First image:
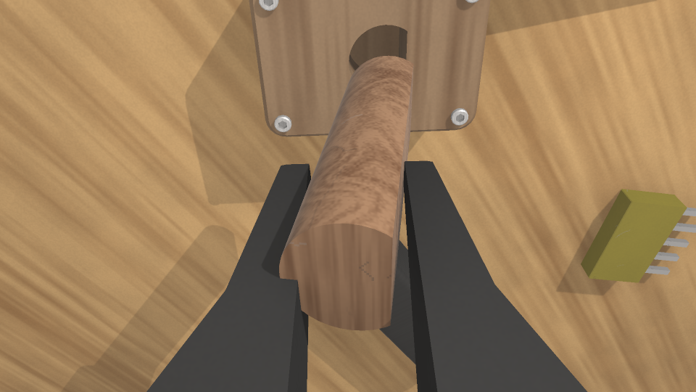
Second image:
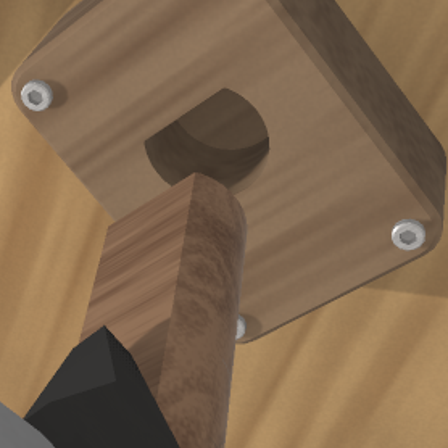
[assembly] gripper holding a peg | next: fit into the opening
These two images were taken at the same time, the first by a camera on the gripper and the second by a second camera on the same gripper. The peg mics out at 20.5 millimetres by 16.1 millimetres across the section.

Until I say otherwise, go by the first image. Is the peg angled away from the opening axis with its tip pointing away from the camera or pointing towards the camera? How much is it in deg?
away, 3°
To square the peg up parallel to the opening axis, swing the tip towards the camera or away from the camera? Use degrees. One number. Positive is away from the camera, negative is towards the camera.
-3
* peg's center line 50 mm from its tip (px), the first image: (362, 220)
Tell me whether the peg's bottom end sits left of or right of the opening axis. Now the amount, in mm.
left, 1.3 mm
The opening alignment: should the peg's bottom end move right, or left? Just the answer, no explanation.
right
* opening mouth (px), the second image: (205, 142)
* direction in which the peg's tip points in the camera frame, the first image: [0.15, -0.56, 0.81]
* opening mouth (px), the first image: (385, 61)
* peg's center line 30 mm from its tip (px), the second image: (150, 372)
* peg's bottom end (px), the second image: (176, 225)
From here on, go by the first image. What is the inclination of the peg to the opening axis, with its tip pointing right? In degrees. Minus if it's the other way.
10
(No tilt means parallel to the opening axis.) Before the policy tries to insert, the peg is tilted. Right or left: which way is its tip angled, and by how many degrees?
Right, 10 degrees
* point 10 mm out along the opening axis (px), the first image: (388, 74)
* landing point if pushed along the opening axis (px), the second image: (209, 150)
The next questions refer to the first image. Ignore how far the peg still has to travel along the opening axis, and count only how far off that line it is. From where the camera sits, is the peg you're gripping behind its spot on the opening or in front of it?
In front
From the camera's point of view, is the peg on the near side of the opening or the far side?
The near side.
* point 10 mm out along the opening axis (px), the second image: (193, 170)
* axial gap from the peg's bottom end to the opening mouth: 24.9 mm
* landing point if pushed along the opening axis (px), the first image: (380, 61)
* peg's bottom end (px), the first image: (388, 96)
